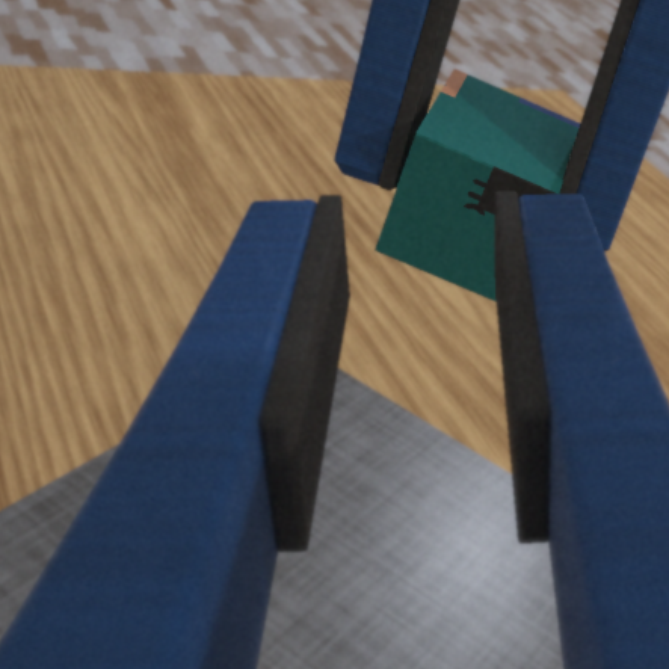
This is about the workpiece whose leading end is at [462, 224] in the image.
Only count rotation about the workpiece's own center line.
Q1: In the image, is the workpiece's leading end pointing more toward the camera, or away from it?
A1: Toward
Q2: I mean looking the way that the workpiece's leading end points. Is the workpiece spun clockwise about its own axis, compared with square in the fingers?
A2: No
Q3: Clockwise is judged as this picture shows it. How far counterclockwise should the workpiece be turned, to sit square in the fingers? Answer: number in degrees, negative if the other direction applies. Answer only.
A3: 6.2
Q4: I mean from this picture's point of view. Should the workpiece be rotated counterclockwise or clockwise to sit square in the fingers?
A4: Counterclockwise
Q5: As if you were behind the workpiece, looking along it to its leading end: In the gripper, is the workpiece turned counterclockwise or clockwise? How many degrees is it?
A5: 6.2° counterclockwise
